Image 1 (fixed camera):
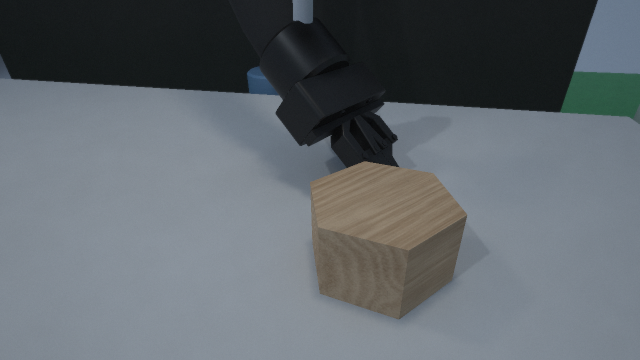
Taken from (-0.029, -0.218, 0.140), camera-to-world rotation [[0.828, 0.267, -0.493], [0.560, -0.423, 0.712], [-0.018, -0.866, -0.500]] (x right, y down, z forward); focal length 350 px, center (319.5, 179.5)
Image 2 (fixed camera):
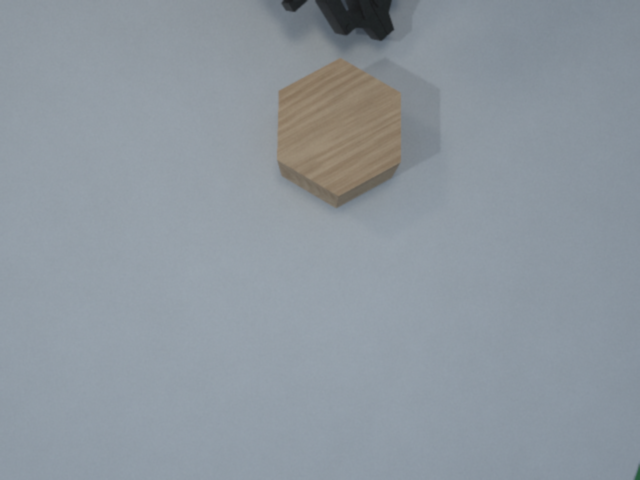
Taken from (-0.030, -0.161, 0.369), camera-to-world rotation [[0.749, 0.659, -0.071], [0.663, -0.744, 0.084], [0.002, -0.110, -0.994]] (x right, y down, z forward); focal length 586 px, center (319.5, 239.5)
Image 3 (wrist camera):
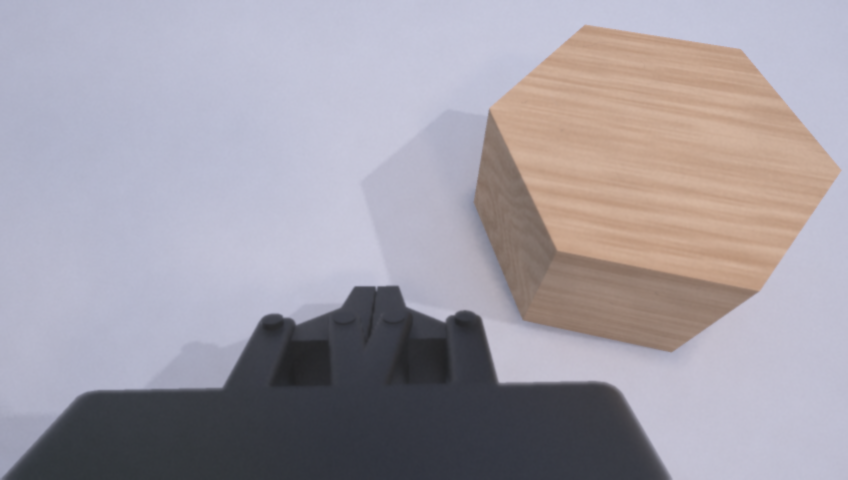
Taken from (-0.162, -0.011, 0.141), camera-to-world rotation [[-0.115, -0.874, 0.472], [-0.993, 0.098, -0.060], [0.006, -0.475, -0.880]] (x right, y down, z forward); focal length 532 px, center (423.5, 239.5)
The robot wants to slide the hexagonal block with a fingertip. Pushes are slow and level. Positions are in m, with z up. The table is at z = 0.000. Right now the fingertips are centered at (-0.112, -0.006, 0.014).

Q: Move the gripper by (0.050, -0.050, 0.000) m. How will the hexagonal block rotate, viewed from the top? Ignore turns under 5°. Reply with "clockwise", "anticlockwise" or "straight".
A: clockwise
